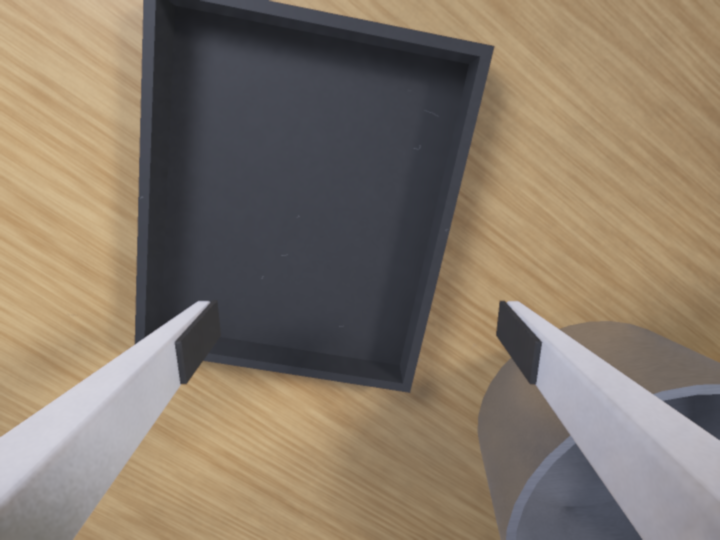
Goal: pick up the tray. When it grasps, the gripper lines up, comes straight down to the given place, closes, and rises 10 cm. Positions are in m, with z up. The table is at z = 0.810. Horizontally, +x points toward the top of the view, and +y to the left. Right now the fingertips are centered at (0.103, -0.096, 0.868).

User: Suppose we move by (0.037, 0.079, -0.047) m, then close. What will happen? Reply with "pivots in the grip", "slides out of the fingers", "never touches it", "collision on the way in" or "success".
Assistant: success

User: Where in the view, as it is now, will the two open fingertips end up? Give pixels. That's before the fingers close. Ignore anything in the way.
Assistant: (42, 179) and (263, 179)

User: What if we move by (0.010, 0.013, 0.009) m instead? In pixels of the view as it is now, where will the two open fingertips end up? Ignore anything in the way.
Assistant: (158, 297) and (463, 297)

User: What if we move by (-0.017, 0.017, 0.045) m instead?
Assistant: (83, 472) and (473, 472)

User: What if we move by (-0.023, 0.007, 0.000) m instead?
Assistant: (203, 384) and (467, 384)

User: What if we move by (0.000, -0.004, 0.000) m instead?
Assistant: (232, 317) and (509, 317)
